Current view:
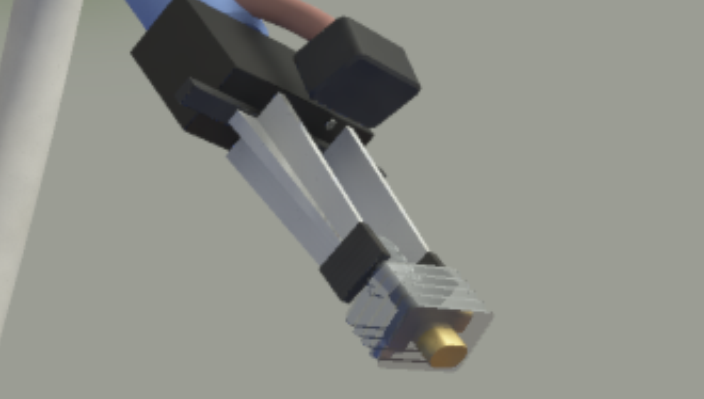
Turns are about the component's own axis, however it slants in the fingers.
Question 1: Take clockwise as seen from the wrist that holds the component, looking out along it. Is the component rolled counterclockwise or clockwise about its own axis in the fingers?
clockwise
